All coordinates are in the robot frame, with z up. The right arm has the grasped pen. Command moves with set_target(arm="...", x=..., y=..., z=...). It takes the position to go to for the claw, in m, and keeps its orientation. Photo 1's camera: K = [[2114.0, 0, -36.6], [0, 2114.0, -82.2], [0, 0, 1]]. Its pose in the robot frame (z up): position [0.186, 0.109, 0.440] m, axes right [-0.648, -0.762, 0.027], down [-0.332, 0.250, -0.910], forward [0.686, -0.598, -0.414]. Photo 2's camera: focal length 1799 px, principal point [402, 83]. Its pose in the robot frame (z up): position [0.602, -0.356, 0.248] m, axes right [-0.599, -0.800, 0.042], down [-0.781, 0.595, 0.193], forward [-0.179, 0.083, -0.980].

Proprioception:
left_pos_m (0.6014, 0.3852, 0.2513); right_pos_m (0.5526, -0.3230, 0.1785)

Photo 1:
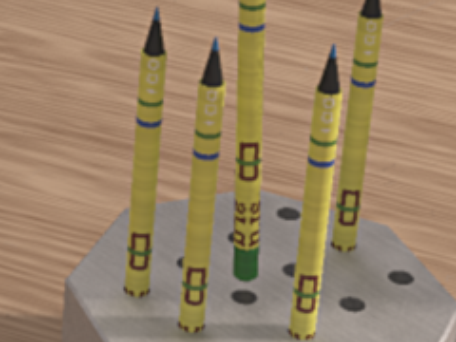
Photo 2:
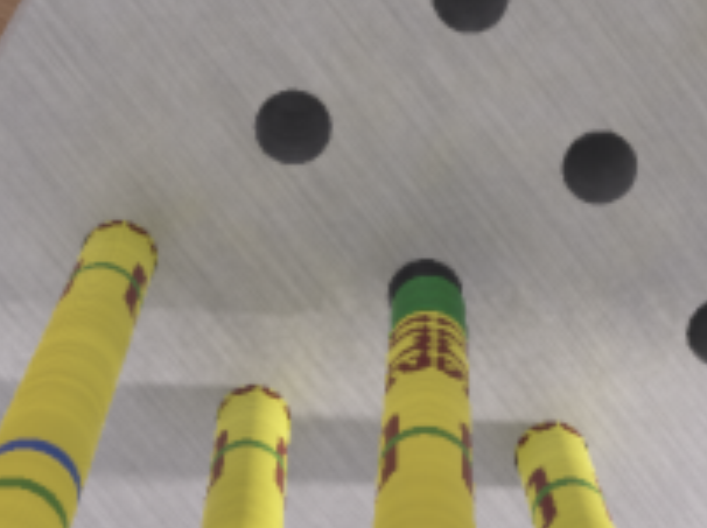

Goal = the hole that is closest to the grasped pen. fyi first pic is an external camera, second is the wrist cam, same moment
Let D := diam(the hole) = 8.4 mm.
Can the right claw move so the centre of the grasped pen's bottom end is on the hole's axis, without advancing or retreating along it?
set_target(arm="right", x=0.5519, y=-0.3225, z=0.1785)

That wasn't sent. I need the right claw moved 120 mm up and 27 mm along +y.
set_target(arm="right", x=0.5526, y=-0.2960, z=0.2985)
